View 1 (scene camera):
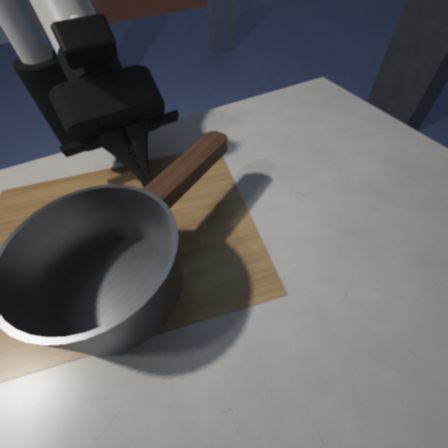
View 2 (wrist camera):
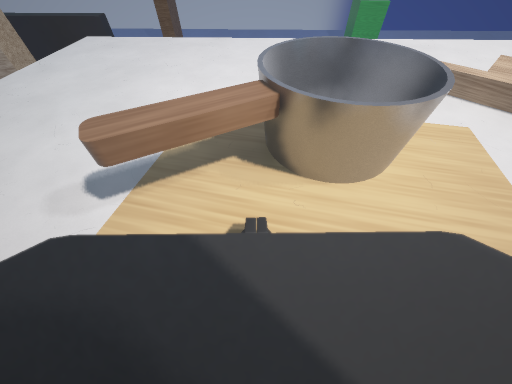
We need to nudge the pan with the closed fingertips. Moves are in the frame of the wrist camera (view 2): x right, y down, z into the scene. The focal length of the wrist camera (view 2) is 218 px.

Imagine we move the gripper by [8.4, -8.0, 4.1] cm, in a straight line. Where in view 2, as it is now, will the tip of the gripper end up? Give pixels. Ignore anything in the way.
[370, 110]

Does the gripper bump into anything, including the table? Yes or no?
Yes

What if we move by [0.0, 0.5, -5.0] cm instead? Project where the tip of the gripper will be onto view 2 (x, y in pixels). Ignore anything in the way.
[256, 271]
